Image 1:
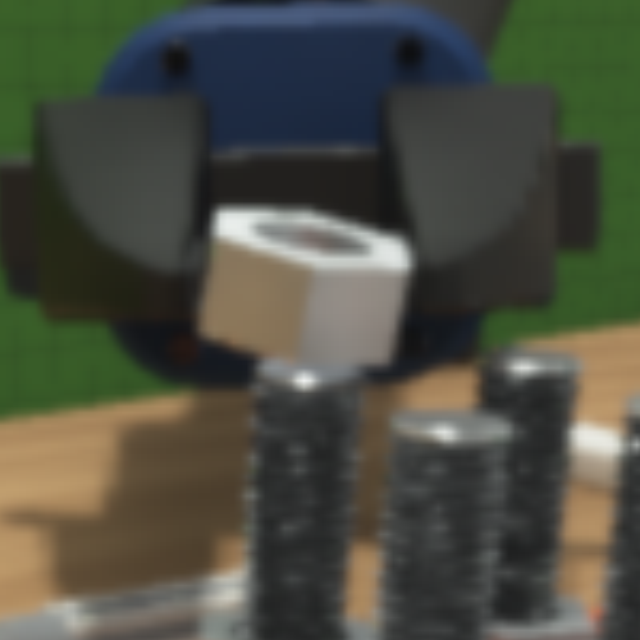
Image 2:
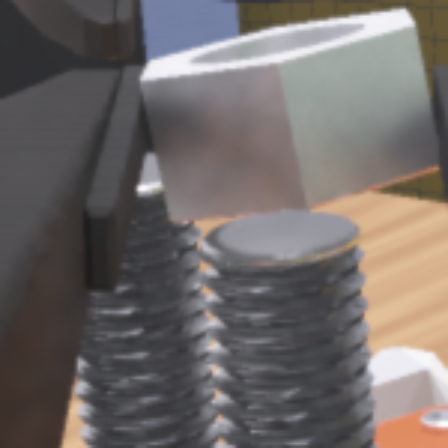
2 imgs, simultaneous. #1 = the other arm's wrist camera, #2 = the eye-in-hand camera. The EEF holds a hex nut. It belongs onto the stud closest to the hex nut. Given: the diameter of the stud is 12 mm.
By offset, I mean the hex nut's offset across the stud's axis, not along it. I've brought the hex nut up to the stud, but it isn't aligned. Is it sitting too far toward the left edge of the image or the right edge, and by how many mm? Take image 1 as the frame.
The left edge, 2.1 mm
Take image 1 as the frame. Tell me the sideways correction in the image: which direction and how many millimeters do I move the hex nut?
Right, 2.1 mm
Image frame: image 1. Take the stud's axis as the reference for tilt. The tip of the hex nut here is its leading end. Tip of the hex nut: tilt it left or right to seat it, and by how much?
Right by 7°
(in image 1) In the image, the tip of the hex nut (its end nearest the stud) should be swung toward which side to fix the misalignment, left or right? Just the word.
right
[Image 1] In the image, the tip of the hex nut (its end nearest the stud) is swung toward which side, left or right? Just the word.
left
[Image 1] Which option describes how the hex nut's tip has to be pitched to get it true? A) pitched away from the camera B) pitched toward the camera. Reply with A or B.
B
